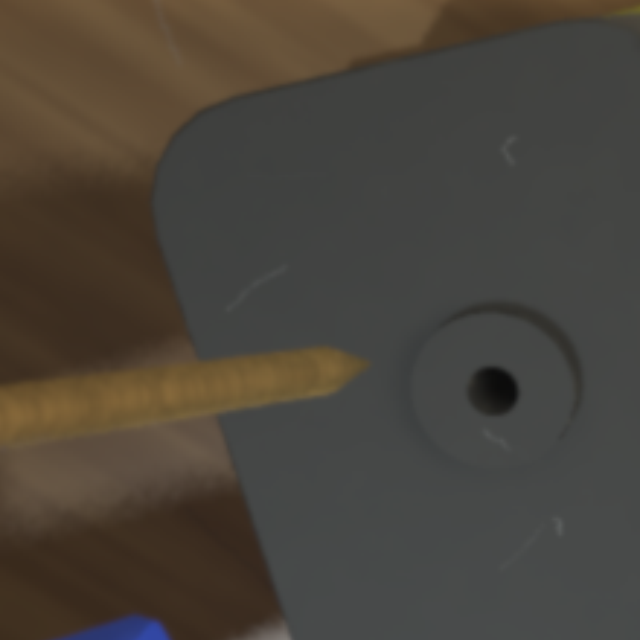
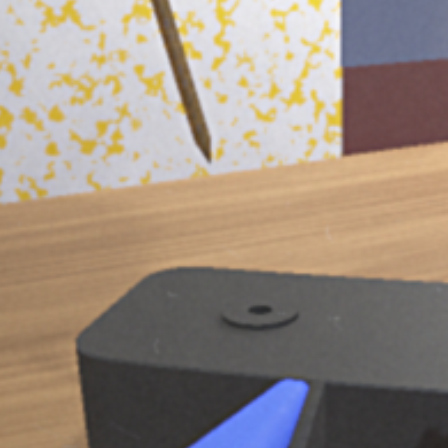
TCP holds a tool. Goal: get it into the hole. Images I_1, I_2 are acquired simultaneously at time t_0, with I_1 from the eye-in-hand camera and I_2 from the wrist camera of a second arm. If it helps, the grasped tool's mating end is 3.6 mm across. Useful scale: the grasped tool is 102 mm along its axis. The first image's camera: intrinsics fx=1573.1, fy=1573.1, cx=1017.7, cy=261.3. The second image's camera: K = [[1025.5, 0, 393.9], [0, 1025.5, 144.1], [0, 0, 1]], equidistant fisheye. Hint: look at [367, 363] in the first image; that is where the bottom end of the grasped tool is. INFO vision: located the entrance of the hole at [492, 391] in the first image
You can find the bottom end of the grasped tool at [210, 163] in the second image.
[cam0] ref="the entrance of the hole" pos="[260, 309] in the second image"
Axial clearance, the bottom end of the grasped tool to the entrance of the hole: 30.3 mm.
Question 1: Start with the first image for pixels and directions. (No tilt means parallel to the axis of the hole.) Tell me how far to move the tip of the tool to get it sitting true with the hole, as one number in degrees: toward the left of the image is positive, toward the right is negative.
14°
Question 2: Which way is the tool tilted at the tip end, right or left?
Right
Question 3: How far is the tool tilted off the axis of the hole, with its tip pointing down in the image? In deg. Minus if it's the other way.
8
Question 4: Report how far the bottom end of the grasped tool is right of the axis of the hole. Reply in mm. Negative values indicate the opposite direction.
0
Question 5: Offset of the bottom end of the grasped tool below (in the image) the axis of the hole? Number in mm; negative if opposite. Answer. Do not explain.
-10
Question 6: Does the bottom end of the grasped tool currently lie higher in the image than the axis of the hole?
Yes
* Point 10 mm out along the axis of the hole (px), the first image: [461, 418]
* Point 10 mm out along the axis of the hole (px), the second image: [258, 264]
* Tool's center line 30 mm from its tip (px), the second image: [167, 24]
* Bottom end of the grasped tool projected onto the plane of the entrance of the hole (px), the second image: [216, 302]
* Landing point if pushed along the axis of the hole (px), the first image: [481, 290]
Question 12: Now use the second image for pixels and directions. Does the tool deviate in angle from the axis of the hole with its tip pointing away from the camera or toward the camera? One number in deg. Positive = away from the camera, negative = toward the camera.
7
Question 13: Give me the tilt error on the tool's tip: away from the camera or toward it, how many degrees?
Away from the camera, 7°
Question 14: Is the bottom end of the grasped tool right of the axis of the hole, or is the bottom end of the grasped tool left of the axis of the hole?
Left
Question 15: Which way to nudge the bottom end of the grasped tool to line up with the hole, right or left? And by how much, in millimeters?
Right, 9 mm
